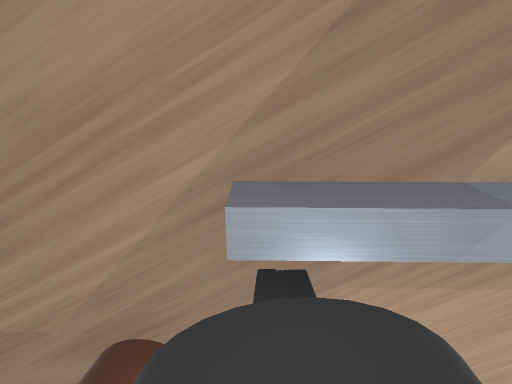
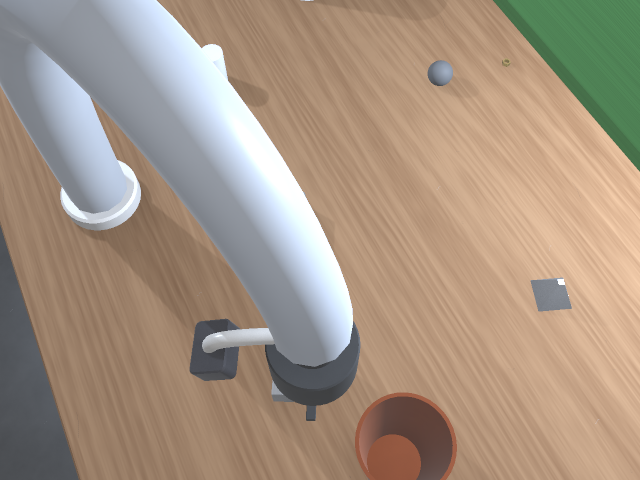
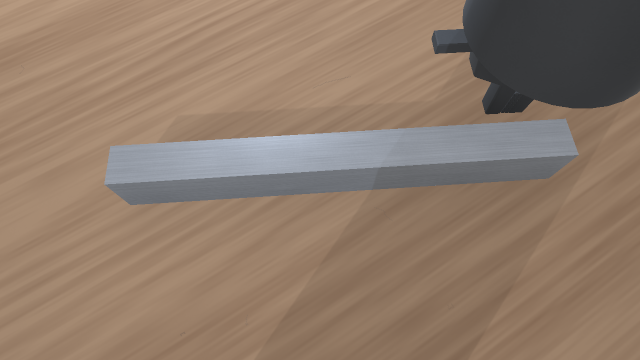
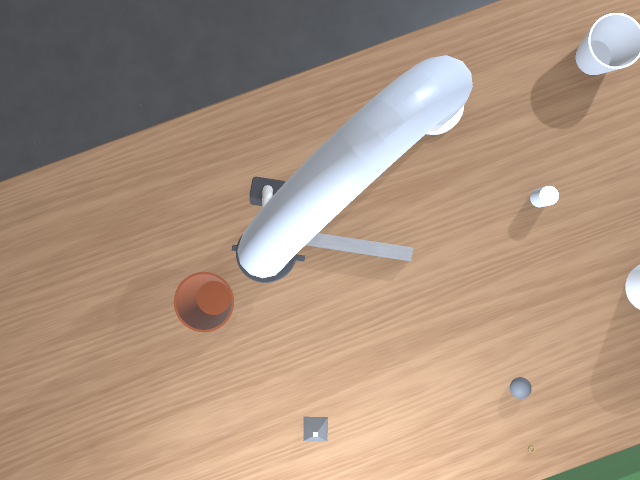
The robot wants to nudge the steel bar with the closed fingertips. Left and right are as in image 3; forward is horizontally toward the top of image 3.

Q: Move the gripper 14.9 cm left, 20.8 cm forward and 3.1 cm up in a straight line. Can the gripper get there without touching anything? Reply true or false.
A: true
